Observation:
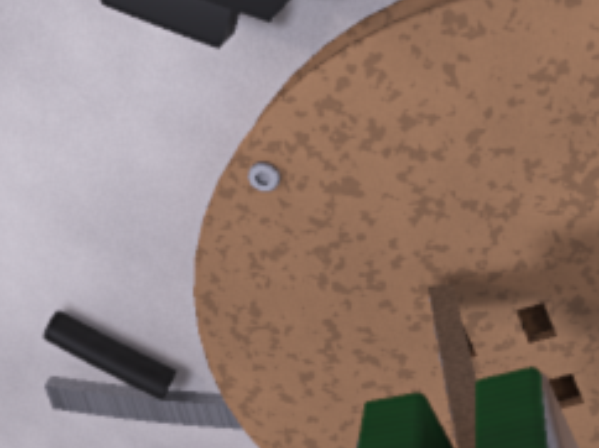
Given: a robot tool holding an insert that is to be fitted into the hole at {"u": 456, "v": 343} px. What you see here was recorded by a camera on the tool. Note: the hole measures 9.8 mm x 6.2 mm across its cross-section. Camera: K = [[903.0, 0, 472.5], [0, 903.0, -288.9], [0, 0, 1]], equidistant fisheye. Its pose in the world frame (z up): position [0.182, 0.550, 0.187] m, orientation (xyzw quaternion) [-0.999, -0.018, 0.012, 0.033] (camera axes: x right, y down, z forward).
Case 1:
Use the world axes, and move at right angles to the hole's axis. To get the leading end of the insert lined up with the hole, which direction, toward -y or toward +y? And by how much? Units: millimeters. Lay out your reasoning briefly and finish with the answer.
Move to the right ≈ 3.5 mm, along [1.00, -0.04, 0.00]
Move further from the camera ≈ 14.0 mm, along [-0.04, -1.00, 0.00]
y: 3.5 × -0.04 + 14.0 × -1.0 = -14.1 mm
Final answer: 14.1 mm -y
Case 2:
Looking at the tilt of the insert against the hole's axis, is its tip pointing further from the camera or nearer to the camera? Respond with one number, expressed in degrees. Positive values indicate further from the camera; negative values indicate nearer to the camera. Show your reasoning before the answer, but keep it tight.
If it were straight, the insert would be seen about 34° from end-on
It's seen about 28° from end-on
Its tail end leans 34 - 28 = 6° nearer to the camera, so its tip points further from the camera
Final answer: 6
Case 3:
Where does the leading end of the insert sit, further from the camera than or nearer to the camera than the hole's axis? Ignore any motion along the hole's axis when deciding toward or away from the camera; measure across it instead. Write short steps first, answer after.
Tip at (442, 302), hole at (456, 343)
Gap along the axis ≈ 4.5 mm
Pushed straight in, it lands at (443, 290)
Its miss has a component of 51.5 px nearer to the camera
Scale that way ≈ 3.67 px/mm
Offset = 51.5 / 3.67 = 14.0 mm
Final answer: Nearer
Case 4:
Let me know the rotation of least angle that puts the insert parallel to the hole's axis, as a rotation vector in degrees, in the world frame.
[6, -8, 0]
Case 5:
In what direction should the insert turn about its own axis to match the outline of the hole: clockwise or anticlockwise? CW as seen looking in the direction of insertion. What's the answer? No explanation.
Anticlockwise
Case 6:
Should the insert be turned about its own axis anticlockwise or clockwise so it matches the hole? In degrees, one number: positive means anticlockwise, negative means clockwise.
13
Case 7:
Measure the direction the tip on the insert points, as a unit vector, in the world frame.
[-0.14, -0.11, -0.98]
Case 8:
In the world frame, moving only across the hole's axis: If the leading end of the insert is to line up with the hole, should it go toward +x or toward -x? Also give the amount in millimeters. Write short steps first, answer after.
Move to the right ≈ 3.5 mm, along [1.00, -0.04, 0.00]
Move further from the camera ≈ 14.0 mm, along [-0.04, -1.00, 0.00]
x: 3.5 × 1.0 + 14.0 × -0.04 = 2.9 mm
Final answer: 2.9 mm +x
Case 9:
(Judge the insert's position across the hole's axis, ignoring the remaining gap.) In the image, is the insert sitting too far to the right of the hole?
No
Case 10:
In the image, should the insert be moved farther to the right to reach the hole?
Yes
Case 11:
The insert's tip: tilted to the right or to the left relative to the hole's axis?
Left
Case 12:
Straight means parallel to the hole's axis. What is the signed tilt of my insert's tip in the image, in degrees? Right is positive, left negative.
-8°
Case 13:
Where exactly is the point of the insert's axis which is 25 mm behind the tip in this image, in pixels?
(455, 362)
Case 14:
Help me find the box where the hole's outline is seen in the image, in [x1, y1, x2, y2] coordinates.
[434, 323, 477, 362]
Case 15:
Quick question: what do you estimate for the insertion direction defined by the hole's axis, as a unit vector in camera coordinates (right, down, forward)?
[0.02, 0.07, 1.00]
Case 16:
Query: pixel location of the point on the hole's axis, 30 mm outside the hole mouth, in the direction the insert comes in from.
(449, 430)
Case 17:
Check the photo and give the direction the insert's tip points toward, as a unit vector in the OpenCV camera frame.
[-0.12, 0.17, 0.98]
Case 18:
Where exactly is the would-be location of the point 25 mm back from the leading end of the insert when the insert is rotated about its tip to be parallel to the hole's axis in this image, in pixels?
(435, 373)
